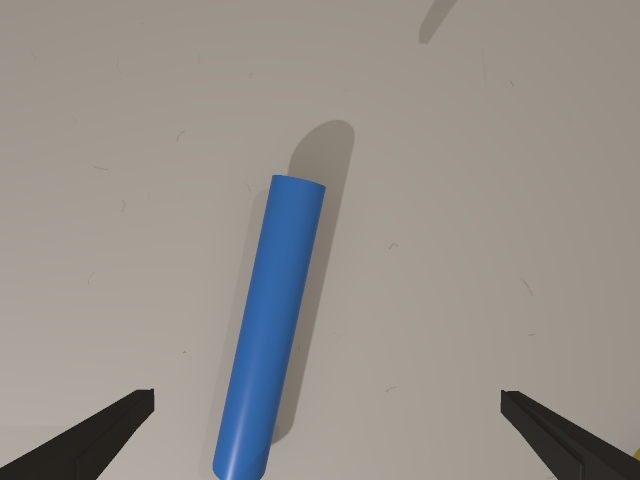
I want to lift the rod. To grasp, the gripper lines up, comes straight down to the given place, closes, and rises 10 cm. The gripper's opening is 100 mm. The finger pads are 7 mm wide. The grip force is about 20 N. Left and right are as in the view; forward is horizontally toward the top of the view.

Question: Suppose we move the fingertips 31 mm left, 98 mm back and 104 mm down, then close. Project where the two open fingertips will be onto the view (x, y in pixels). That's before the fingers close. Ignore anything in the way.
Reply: [192, 472] and [357, 474]

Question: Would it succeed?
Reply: No
